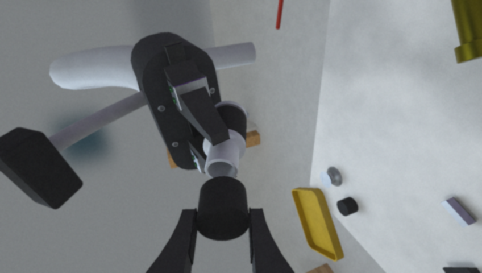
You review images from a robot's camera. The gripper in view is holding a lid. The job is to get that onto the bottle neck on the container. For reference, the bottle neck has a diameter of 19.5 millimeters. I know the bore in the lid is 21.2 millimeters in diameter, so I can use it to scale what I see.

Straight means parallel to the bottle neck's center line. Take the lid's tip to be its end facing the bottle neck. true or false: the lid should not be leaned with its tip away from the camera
true
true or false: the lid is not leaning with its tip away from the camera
false
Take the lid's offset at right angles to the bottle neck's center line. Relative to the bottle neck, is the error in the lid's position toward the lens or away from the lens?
Away from the lens
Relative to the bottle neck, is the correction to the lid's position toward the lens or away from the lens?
Toward the lens
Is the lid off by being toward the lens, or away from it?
Away from the lens, 4 mm.
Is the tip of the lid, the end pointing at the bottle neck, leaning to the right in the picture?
No
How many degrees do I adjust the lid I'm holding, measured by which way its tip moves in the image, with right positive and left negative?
4.4°
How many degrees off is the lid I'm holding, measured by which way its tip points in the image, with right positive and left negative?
-4.4°
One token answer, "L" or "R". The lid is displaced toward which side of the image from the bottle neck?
R
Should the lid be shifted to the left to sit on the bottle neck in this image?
Yes
